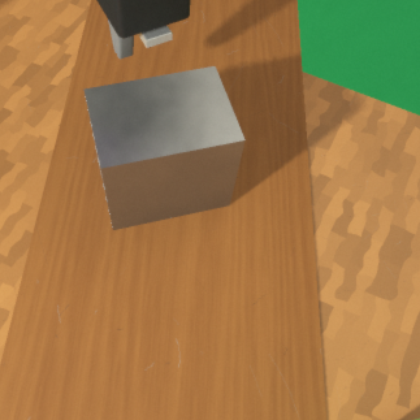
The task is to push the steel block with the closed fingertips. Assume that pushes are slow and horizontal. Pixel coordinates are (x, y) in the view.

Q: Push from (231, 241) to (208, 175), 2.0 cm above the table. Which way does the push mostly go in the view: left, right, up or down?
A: up

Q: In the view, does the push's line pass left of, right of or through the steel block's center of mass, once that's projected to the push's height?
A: Right of it

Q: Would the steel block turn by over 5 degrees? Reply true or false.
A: true
